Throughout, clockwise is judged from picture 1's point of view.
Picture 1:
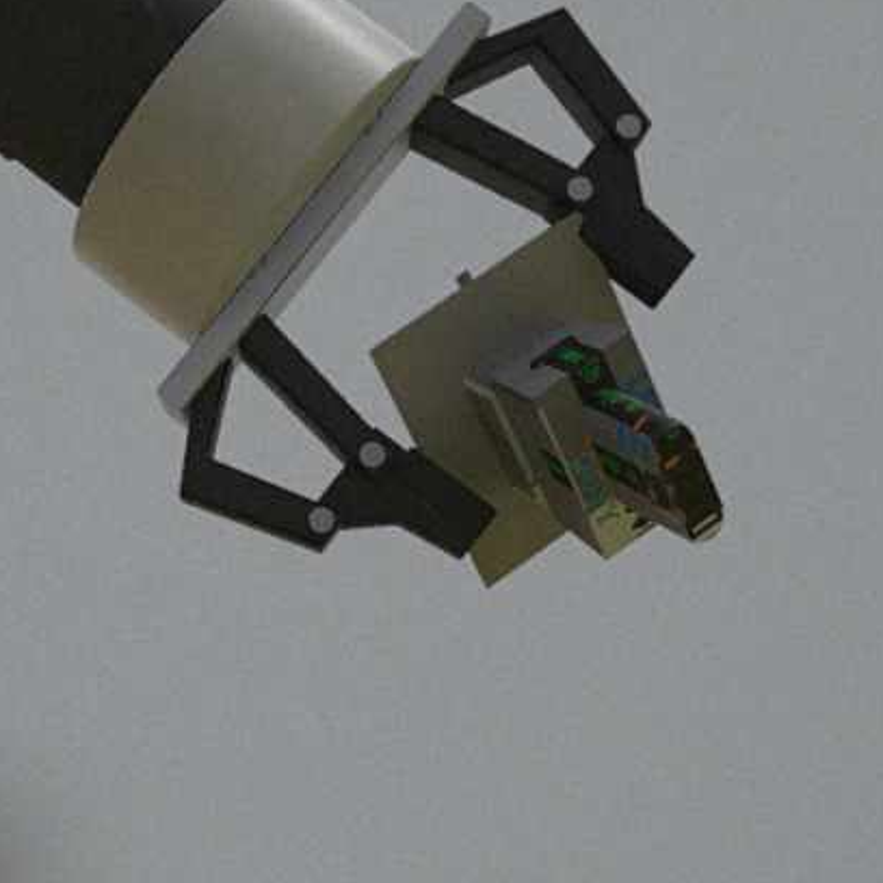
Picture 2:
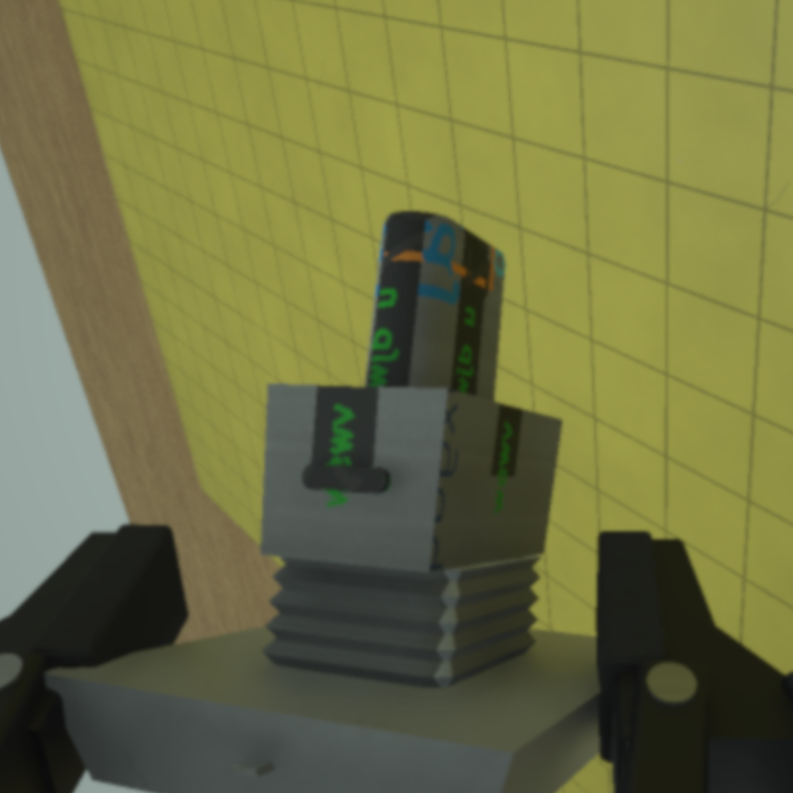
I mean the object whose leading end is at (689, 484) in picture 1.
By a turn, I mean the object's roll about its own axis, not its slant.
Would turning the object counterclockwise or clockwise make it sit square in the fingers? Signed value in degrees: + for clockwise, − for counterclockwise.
-18.2

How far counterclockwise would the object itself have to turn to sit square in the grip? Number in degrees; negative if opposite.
18.2

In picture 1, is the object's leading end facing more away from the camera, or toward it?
Toward
